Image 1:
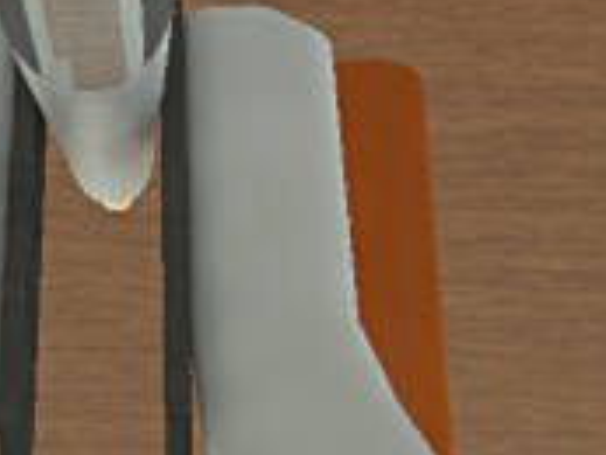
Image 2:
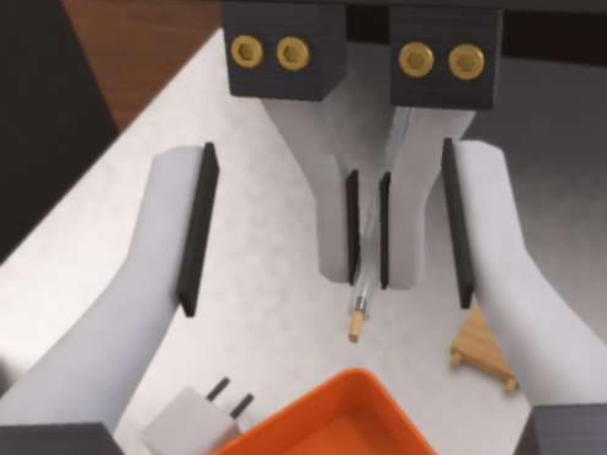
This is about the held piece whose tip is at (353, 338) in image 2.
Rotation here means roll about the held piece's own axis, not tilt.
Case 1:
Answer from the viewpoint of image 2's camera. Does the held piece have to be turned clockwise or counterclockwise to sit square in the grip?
counterclockwise
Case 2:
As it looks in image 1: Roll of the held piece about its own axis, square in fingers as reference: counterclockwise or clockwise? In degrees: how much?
6 deg counterclockwise
